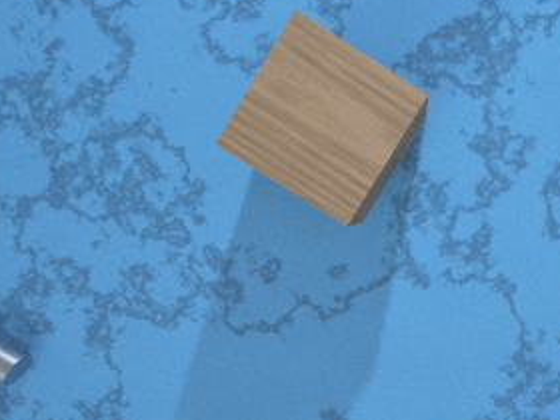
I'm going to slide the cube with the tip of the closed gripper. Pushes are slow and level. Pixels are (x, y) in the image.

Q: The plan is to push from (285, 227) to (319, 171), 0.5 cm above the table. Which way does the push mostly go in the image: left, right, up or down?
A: up

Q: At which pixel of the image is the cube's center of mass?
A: (332, 129)

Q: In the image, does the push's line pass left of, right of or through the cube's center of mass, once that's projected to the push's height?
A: Through it

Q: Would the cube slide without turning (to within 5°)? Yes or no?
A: Yes
